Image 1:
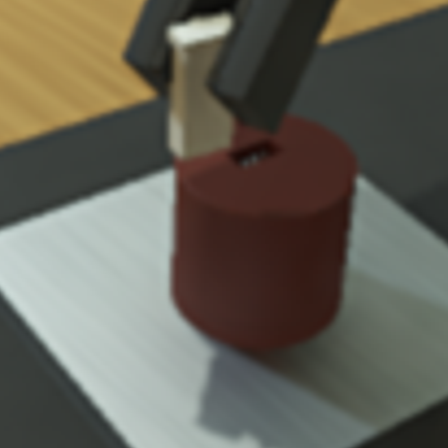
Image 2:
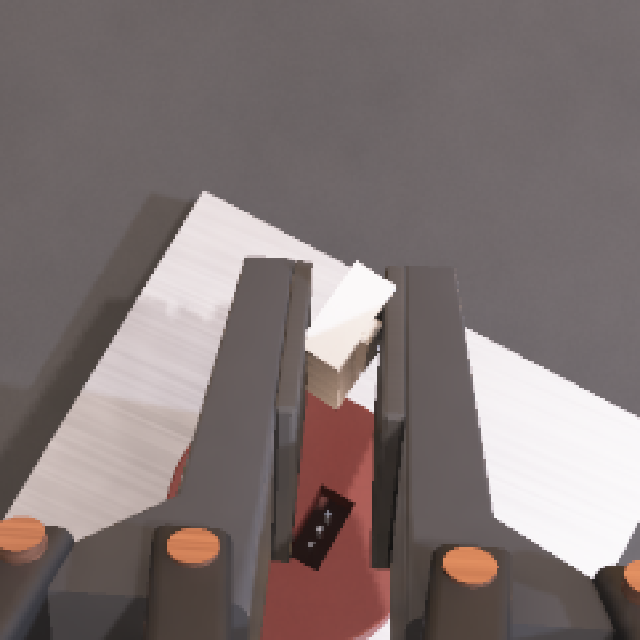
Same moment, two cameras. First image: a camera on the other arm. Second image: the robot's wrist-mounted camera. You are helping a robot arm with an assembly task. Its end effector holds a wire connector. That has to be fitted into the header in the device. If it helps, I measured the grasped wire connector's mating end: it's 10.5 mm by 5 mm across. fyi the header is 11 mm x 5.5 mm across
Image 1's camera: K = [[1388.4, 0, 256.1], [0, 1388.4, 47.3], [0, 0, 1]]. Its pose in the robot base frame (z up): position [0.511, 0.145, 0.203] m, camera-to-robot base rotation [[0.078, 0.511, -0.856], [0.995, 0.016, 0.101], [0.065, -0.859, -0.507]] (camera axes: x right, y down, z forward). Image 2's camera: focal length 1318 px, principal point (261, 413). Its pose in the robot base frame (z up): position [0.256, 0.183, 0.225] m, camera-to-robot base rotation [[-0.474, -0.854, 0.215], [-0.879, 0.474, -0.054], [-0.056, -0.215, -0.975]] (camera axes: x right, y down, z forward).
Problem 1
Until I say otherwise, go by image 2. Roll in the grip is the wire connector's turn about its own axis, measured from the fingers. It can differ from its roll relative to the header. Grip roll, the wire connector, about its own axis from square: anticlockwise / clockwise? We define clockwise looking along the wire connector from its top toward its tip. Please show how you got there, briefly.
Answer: Across its tip, its midline runs from (327, 358) to (358, 378)
Square in the fingers, that would run from (324, 367) to (361, 369)
So it's rolled about 30° clockwise
Answer: Clockwise
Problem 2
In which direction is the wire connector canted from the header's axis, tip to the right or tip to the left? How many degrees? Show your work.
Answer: Tip at (342, 368)
20 mm back along its center line: (346, 328)
If it were straight, that would be at (343, 327)
The difference has a component of 2.5 px to the right
At about 8.39 px/mm, that's 2.5 / 8.39 = 0.3 mm
Its top leans asin(0.3 / 20) = 1° that way, so its tip points to the left
Answer: Left, 1 deg
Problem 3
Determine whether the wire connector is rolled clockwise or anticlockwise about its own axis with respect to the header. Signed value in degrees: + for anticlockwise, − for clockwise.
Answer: -5
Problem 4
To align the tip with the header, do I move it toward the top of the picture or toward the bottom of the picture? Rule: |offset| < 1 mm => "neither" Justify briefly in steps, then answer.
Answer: Tip at (342, 368), header at (319, 527)
Gap along the axis ≈ 12.1 mm
Pushed straight in, it lands at (342, 389)
Its miss has a component of 137.7 px toward the top of the picture
Scale that way ≈ 6.95 px/mm
Offset = 137.7 / 6.95 = 19.8 mm
Answer: Down
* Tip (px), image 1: (200, 147)
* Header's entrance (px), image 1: (255, 152)
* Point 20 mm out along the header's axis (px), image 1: (262, 69)
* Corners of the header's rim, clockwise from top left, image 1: (225, 153), (269, 138), (285, 151), (241, 167)
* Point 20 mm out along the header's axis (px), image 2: (317, 506)
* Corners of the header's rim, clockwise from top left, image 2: (321, 484), (355, 503), (317, 571), (282, 552)
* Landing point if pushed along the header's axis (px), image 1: (197, 198)
